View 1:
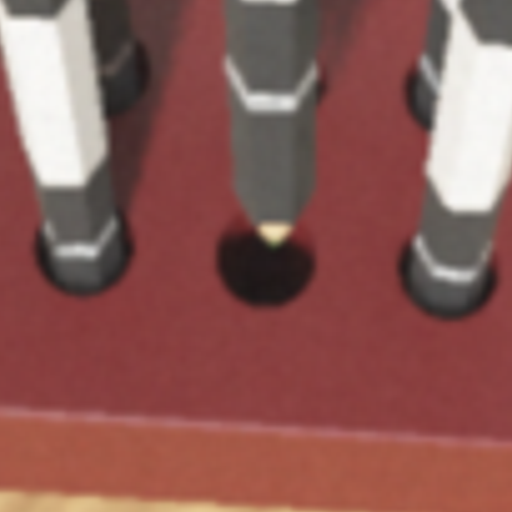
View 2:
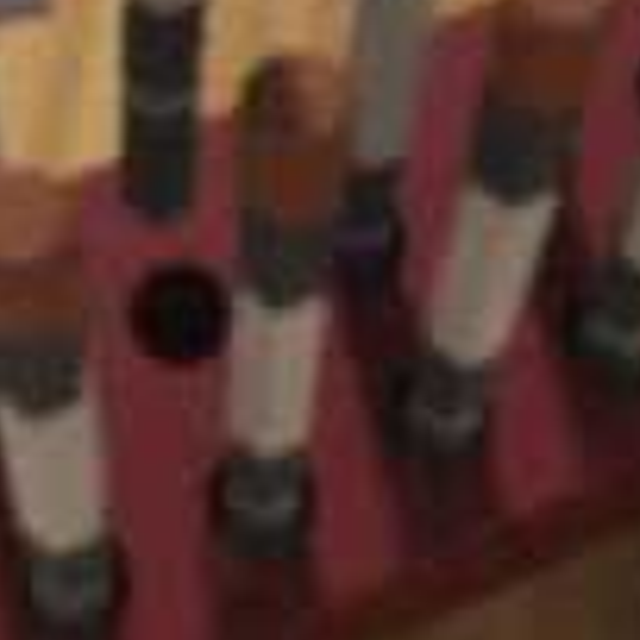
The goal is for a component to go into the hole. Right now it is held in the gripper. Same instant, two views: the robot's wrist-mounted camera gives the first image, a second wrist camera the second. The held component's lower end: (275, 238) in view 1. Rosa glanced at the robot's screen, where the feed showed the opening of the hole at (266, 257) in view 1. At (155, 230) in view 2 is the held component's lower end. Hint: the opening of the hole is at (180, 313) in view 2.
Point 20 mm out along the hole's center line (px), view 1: (266, 192)
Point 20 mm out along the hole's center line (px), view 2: (179, 245)
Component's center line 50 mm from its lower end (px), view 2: (165, 22)
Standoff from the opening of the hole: 16.4 mm
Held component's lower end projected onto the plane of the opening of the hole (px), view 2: (157, 287)
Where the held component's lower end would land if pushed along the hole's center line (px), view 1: (274, 289)
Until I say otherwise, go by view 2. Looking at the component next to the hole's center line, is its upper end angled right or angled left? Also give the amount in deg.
Right, 1.4°
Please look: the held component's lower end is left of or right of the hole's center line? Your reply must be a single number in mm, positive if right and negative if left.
-2.1
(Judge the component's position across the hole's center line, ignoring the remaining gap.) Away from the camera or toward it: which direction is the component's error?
Away from the camera.
